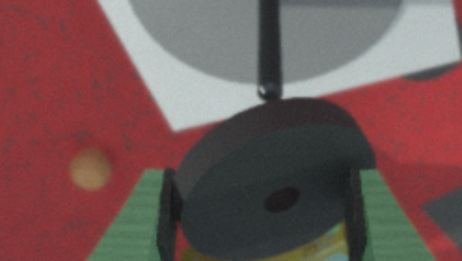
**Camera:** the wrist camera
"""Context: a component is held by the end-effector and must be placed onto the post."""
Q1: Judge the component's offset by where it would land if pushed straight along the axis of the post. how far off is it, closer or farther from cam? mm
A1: closer, 9.5 mm

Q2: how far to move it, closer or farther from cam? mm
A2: farther, 9.5 mm

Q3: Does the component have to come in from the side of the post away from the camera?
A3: No

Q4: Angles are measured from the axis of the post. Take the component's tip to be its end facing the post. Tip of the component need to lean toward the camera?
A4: No

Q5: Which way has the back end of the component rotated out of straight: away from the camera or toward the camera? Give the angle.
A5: Away from the camera, 2°

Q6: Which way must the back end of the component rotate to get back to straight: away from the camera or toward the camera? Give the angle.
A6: Toward the camera, 2°

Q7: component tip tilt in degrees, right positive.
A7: -19
